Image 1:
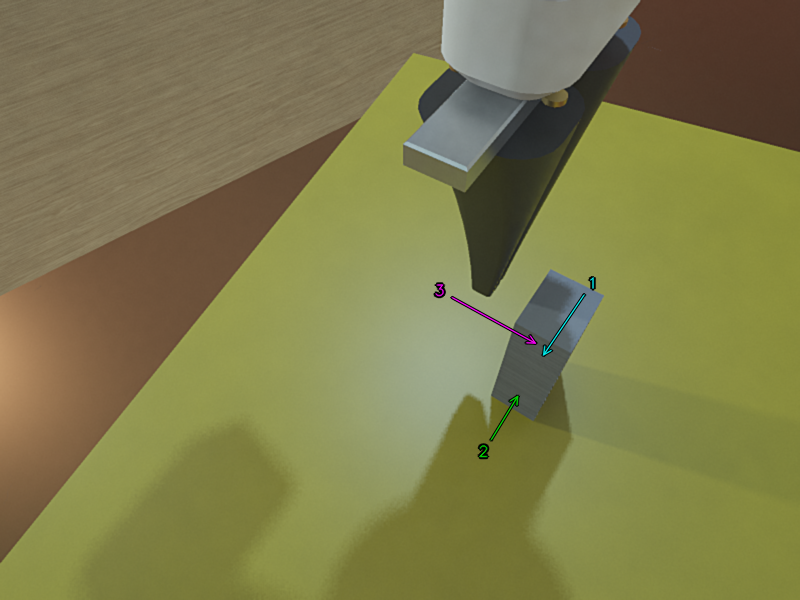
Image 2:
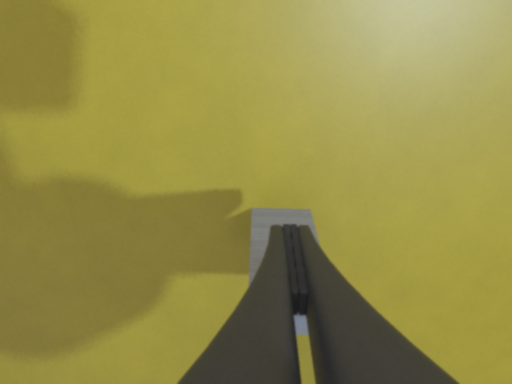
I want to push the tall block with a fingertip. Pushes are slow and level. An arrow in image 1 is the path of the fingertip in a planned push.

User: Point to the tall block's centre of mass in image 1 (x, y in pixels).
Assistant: (541, 351)
